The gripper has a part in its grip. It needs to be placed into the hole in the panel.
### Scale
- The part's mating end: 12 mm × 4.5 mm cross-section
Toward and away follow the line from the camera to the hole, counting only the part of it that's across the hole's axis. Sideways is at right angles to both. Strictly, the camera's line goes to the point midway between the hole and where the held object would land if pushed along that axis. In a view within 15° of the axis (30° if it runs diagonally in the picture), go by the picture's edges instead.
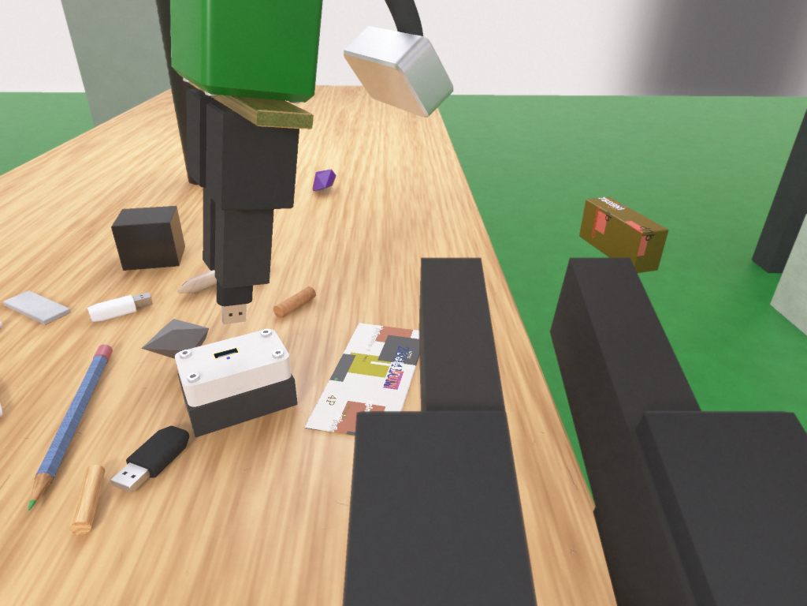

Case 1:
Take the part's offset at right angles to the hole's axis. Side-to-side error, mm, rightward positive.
6.9 mm

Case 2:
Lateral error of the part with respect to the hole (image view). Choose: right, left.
Right

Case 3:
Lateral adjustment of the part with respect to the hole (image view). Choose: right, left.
Left

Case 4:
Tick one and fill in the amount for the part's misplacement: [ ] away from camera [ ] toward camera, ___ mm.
Away from camera, 2.4 mm

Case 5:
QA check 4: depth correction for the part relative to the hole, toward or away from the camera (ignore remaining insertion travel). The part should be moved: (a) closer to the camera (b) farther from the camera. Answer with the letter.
a

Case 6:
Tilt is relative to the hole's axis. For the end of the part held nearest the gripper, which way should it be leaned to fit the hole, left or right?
left
